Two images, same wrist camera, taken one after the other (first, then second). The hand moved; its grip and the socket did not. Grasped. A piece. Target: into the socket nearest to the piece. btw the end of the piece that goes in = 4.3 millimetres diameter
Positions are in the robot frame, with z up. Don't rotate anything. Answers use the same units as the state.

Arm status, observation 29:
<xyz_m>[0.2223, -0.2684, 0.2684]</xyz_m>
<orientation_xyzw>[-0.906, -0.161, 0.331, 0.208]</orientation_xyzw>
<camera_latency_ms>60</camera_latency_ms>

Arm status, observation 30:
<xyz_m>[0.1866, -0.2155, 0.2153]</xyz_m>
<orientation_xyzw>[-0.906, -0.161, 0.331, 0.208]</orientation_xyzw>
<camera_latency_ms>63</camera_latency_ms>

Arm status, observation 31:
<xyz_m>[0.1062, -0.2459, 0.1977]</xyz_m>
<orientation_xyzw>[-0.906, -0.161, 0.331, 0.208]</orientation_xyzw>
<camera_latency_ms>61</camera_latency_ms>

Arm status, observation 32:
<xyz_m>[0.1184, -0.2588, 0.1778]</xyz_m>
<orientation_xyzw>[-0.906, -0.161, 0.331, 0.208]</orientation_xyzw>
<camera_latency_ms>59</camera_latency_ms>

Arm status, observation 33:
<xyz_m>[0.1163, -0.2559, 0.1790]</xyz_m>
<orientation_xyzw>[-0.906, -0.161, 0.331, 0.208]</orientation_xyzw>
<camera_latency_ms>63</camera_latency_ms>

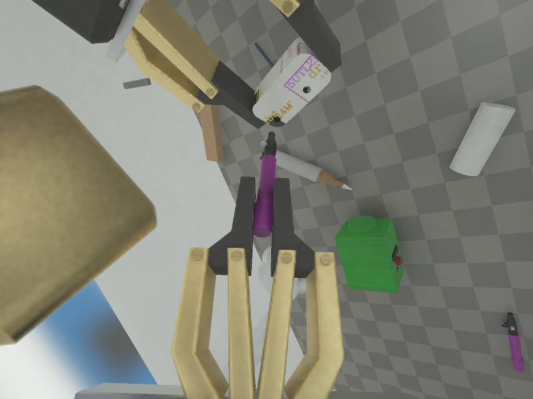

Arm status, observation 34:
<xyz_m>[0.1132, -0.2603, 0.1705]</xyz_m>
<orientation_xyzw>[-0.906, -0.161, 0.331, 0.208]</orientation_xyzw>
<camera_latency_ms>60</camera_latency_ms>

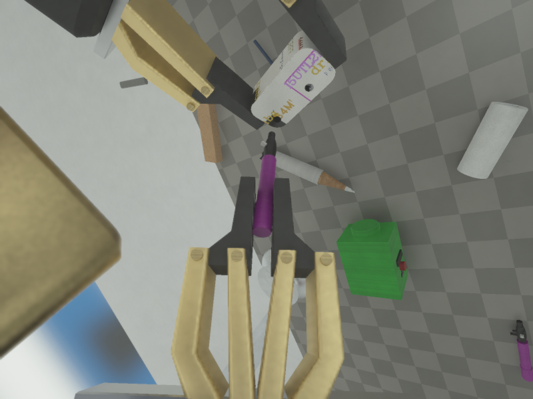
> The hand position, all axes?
[0.1132, -0.2603, 0.1705]
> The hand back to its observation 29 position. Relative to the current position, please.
[0.1091, -0.0081, 0.0979]
